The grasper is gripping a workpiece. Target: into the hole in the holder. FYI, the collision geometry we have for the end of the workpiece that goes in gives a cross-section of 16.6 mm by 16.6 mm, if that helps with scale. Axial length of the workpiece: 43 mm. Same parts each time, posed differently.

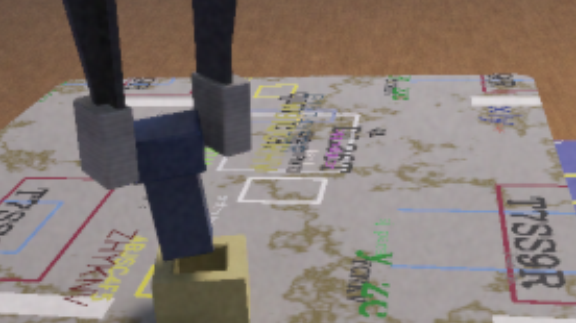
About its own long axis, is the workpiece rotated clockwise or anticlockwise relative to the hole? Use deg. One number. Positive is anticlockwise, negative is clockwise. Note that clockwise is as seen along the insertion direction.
3

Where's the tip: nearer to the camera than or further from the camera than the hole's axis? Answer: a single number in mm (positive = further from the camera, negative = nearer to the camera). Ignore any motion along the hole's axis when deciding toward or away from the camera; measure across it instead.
-2.0

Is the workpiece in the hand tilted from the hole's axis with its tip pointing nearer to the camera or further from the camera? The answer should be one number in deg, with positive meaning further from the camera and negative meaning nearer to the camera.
-1

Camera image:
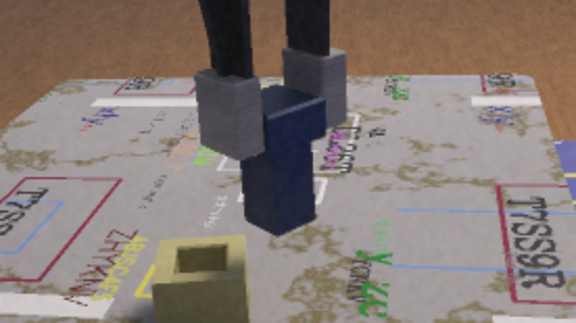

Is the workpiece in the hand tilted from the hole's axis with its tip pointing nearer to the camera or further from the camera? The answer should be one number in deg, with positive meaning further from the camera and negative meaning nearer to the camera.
0

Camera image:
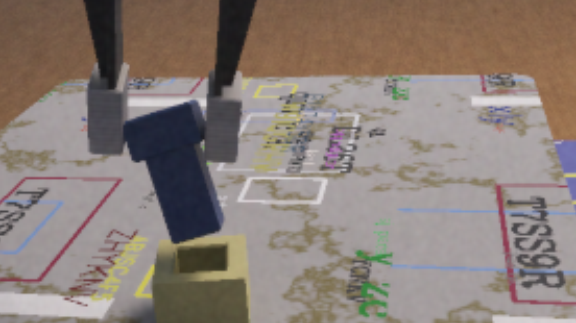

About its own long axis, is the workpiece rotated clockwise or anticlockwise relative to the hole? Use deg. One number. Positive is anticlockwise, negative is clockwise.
0

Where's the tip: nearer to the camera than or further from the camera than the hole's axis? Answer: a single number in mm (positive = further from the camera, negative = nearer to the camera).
1.6

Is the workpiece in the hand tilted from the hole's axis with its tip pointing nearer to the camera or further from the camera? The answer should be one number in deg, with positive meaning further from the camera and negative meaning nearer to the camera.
-18

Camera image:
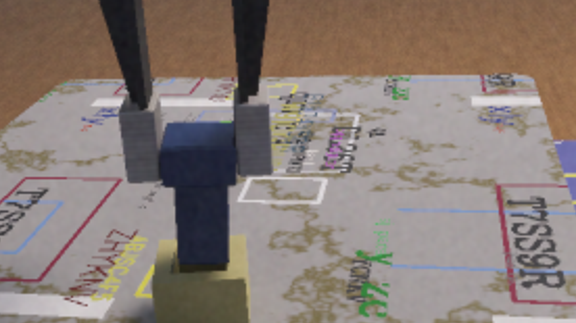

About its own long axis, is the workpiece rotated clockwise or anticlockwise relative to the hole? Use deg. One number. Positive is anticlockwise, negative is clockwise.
0

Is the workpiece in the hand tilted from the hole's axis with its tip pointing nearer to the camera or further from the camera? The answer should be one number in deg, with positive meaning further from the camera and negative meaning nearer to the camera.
0

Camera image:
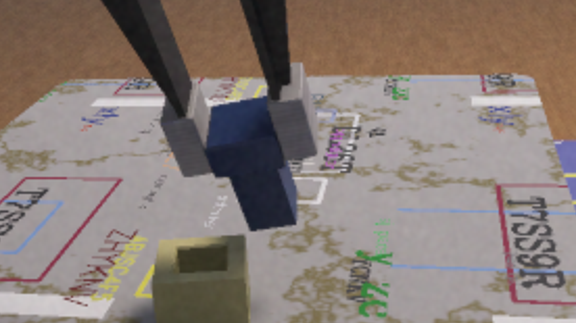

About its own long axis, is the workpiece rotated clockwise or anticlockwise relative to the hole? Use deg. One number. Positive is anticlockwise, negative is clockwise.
-7

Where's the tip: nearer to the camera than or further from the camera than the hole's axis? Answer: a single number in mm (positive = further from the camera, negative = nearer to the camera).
17.7

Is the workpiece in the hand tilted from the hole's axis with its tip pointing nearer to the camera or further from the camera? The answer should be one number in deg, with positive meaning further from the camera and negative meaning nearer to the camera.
17

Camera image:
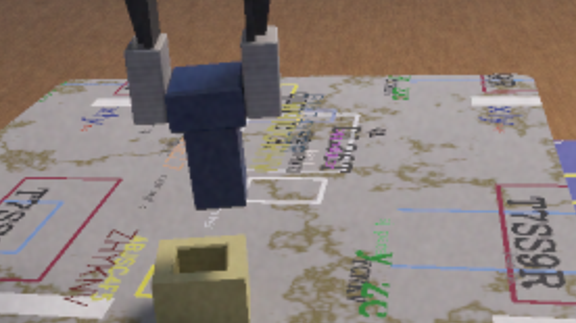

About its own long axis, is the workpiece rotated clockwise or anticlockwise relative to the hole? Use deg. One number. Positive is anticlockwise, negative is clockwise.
-2

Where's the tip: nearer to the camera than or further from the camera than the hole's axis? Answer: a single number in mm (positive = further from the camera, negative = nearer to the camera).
4.0

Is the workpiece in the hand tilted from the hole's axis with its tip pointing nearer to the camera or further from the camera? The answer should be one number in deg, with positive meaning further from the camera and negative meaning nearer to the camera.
4

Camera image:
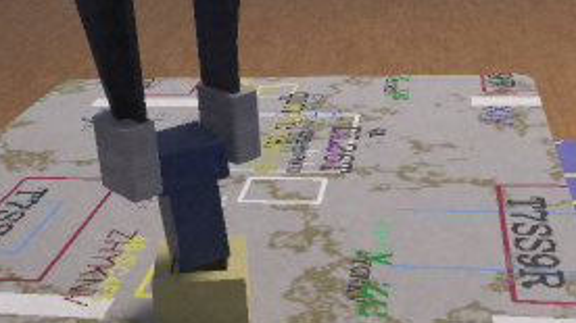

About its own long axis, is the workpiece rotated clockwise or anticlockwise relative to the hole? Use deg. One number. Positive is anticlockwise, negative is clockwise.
22

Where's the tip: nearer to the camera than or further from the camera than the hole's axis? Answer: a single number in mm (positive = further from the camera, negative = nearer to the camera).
0.1
